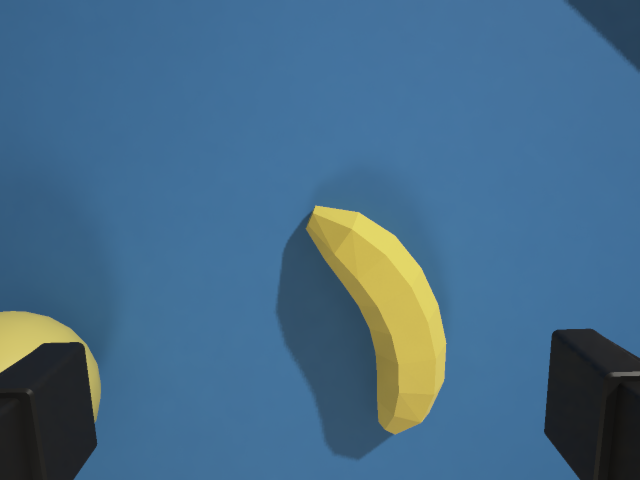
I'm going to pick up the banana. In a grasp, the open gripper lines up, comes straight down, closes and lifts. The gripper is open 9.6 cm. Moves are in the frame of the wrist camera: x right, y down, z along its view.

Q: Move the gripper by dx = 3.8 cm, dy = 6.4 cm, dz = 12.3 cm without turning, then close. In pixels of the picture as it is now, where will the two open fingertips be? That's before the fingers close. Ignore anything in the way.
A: (299, 450) and (508, 444)

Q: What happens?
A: It slips out as the fingers close.
